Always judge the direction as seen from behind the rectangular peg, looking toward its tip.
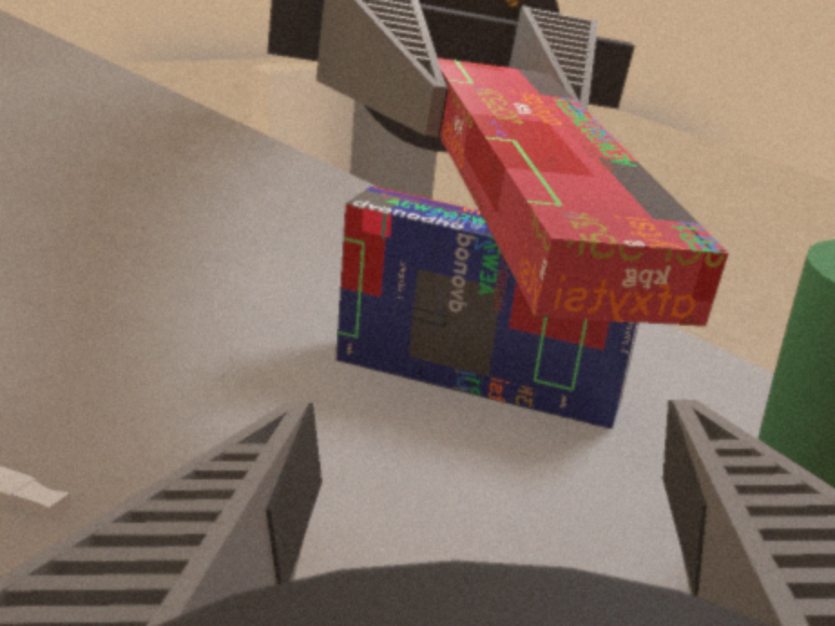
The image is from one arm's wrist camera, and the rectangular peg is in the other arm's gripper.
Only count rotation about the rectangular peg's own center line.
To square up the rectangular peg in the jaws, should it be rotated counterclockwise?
yes
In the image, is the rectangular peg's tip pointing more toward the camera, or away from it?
toward
